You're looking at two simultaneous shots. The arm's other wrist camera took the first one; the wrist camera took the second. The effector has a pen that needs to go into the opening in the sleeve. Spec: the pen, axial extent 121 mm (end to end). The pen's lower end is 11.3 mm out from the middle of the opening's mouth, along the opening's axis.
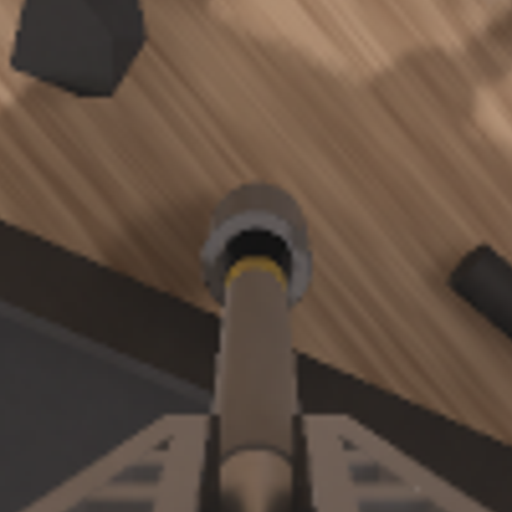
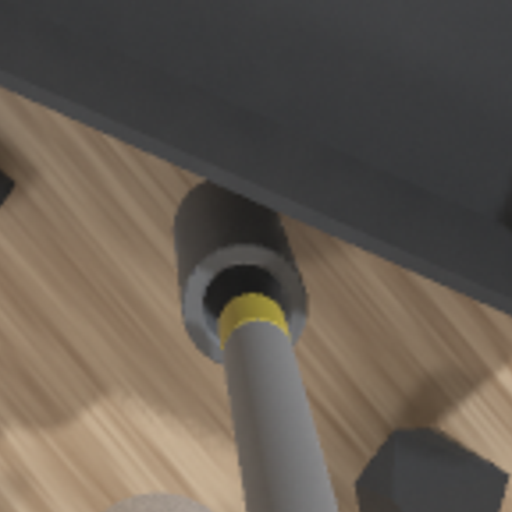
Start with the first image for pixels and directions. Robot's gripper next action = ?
Move the pen 1.5 mm up in the image. Then slide it straight in.
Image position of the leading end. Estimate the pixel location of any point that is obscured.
(255, 285)
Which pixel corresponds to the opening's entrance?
(256, 265)
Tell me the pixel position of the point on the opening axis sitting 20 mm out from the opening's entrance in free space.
(256, 287)
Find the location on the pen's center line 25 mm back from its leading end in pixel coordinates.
(255, 316)
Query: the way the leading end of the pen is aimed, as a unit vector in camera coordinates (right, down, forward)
[0.00, -0.19, 0.98]
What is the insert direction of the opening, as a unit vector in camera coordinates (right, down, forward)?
[0.01, -0.19, 0.98]
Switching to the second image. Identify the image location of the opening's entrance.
(244, 307)
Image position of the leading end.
(251, 324)
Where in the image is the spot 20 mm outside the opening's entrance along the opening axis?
(256, 355)
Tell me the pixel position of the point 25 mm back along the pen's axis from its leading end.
(266, 392)
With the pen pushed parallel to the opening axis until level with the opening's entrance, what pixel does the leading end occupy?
(245, 299)
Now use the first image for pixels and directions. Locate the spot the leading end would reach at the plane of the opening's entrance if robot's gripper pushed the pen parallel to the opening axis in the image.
(256, 273)
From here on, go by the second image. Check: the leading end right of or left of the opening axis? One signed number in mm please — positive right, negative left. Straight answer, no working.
0.4
